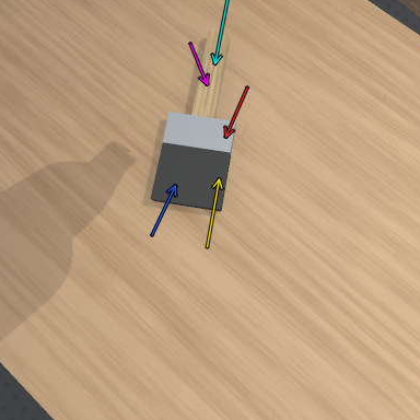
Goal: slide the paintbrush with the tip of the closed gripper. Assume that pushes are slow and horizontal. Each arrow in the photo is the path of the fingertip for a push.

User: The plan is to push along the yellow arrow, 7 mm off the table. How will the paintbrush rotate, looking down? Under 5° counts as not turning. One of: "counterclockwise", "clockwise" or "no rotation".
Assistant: counterclockwise
